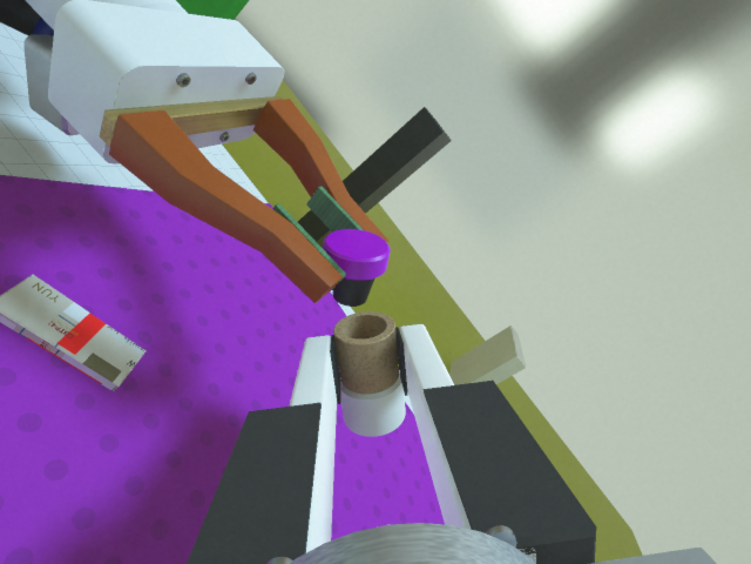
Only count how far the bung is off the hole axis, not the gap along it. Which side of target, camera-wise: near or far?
Far.
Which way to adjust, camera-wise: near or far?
Near.
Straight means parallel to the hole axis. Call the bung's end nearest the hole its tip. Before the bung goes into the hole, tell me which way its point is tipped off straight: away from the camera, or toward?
Away
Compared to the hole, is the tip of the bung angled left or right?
Left.
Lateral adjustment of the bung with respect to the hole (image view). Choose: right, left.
Right
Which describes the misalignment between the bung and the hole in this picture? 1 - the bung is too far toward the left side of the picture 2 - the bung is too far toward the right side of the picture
1
